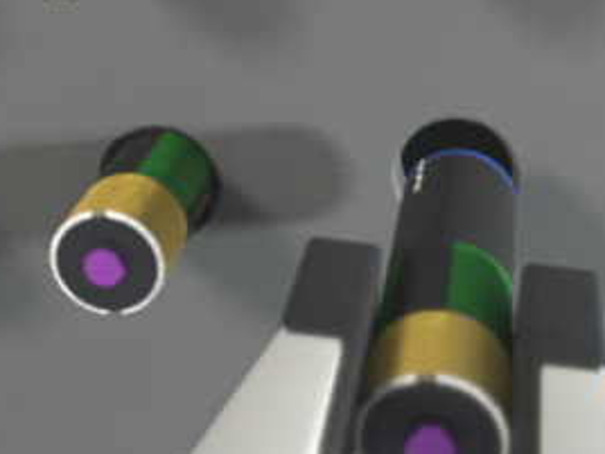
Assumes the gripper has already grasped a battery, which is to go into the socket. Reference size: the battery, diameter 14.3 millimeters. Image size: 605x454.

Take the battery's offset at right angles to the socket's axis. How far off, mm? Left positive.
-1.0 mm
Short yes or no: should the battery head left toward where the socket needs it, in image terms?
Yes
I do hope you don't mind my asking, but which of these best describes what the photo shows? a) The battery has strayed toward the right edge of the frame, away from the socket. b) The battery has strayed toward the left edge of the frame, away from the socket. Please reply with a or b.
a
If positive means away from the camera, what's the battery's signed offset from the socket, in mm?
-2.2 mm
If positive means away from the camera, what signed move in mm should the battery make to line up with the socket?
+2.2 mm
